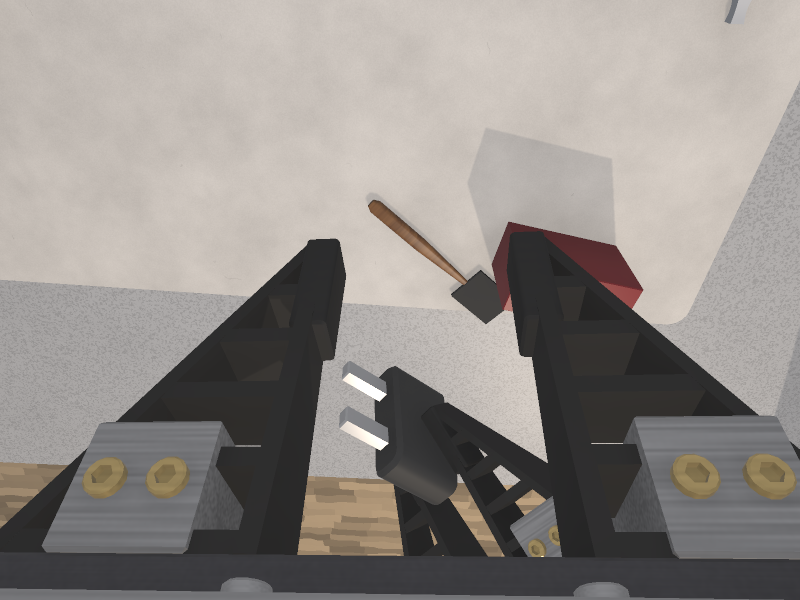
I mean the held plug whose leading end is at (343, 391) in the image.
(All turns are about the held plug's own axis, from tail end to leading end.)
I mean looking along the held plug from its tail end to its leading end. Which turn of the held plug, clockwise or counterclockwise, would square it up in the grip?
Counterclockwise
